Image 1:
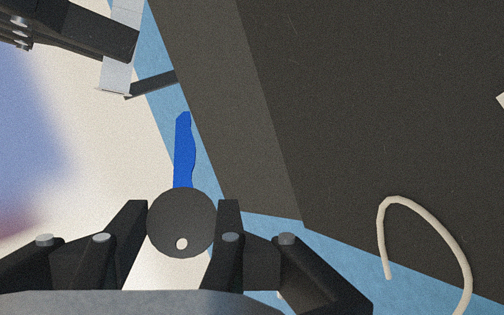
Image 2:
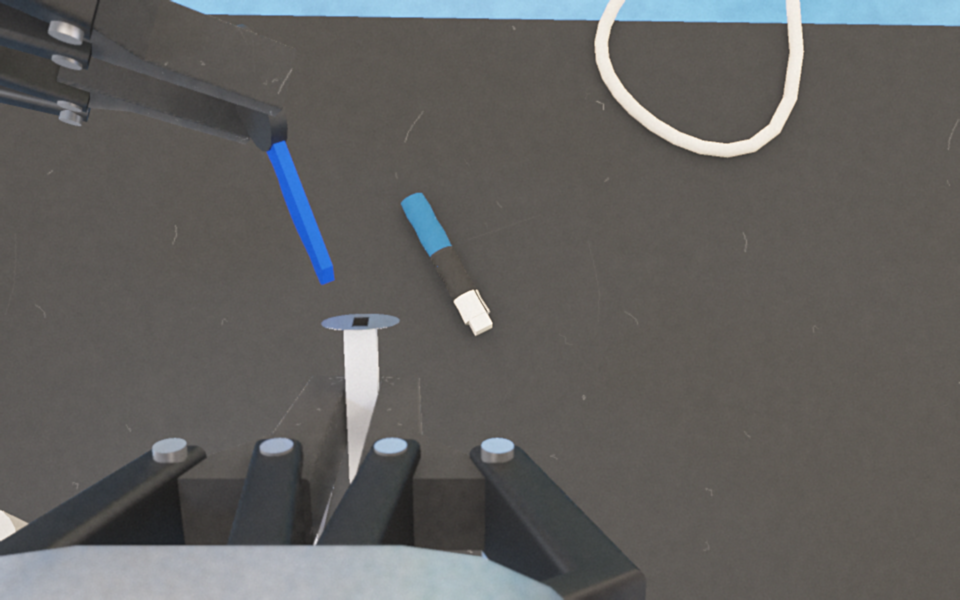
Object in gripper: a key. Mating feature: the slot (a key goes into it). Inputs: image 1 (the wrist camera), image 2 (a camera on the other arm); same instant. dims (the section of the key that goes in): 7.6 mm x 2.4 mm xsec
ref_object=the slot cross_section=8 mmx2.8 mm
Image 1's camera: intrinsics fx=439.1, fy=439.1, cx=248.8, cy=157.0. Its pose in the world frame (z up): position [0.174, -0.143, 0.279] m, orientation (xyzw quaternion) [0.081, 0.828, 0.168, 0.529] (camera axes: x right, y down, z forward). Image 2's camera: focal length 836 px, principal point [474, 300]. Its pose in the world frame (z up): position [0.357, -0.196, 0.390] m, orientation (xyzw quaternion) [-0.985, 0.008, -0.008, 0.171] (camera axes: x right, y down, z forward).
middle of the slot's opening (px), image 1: [113, 91]
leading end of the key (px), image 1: [186, 112]
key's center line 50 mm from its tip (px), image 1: [181, 250]
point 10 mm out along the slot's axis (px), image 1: [108, 118]
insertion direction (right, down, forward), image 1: [0.16, -0.99, 0.03]
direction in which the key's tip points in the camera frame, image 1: [-0.01, -0.95, 0.31]
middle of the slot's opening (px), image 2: [360, 321]
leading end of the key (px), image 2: [327, 282]
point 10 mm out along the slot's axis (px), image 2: [358, 265]
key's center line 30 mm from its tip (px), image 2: [273, 141]
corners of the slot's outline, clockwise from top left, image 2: [353, 317], [369, 317], [367, 326], [351, 327]
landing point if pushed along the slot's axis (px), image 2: [328, 296]
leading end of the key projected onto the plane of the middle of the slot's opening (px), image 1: [188, 104]
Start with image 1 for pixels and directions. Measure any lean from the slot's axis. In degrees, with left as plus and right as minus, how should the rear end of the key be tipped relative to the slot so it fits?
+5.0°
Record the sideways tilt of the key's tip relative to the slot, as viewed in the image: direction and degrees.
Left, 5.0°
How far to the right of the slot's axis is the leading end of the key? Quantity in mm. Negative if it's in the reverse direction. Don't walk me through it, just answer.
27.1
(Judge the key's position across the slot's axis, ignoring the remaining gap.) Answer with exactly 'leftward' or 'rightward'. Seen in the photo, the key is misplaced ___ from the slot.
rightward
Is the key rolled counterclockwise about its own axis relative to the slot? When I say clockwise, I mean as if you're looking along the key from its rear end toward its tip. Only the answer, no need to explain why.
yes
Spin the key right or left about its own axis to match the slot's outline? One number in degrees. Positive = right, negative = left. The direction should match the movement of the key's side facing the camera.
21.8
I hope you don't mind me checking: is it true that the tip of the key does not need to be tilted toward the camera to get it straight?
No
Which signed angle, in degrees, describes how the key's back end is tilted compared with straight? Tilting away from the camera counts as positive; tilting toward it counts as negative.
-18.3°
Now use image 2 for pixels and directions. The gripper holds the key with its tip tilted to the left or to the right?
The tip is tilted to the right.
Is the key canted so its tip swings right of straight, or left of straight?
Right
